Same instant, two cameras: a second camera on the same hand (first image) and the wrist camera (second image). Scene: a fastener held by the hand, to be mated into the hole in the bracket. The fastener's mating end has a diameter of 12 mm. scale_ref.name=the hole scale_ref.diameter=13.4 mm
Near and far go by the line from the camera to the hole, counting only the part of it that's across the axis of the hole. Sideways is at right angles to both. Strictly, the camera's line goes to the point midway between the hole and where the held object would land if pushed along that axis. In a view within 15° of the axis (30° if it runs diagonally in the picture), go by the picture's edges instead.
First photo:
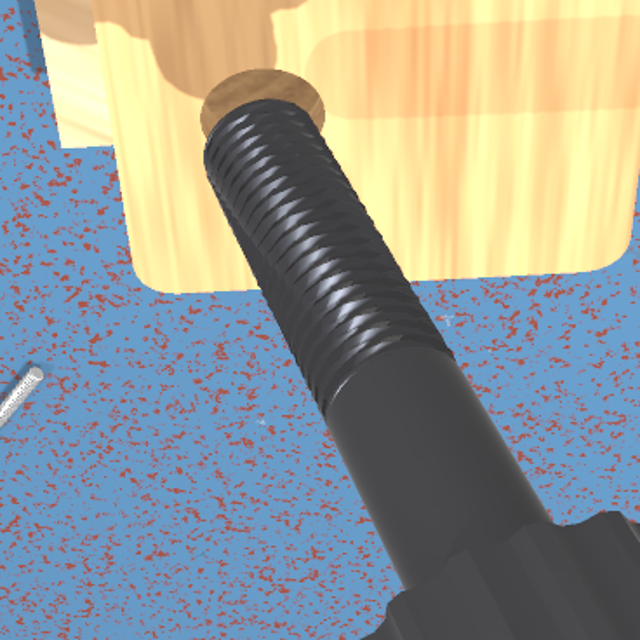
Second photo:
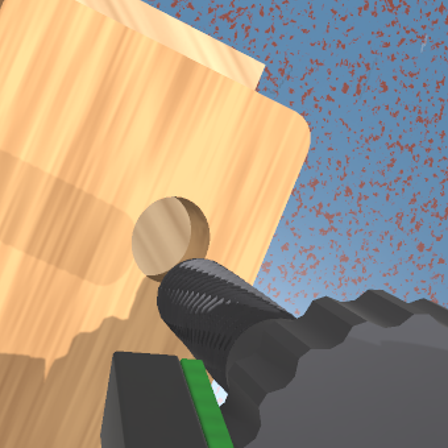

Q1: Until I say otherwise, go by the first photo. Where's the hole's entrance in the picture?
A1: (262, 117)
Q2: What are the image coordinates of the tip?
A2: (258, 146)
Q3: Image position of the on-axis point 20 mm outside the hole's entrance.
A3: (267, 246)
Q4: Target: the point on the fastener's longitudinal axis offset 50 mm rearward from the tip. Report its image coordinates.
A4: (449, 502)
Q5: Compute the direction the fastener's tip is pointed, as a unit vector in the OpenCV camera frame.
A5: [-0.16, -0.58, 0.80]
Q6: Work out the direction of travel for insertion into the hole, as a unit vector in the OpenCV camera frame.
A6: [0.09, -0.69, 0.72]
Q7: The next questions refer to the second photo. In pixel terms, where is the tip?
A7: (197, 297)
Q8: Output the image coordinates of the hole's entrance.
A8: (171, 240)
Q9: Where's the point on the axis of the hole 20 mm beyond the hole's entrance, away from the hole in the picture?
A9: (241, 265)
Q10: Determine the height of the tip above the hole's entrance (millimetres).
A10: 12.4 mm
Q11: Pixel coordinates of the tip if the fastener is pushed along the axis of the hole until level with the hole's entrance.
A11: (156, 279)
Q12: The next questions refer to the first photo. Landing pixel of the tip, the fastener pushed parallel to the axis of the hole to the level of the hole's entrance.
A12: (255, 71)
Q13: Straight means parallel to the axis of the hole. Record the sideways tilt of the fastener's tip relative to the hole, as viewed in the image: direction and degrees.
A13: Left, 15°
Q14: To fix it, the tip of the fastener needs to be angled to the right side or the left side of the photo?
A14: It needs to be angled to the right side.
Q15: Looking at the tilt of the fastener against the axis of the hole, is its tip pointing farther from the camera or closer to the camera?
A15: Farther
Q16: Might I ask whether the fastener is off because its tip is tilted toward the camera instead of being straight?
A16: No
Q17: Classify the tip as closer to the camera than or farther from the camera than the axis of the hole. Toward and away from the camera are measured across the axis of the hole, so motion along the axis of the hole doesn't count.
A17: Closer
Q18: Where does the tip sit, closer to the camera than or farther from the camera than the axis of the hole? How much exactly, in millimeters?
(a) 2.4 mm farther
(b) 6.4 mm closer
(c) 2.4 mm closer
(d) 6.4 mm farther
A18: b
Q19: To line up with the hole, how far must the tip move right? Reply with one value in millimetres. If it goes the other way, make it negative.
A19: +0.5
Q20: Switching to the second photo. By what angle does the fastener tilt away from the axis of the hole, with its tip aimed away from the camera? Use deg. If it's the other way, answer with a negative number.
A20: +16
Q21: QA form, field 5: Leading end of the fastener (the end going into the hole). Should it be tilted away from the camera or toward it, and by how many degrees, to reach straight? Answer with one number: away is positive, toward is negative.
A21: -16°
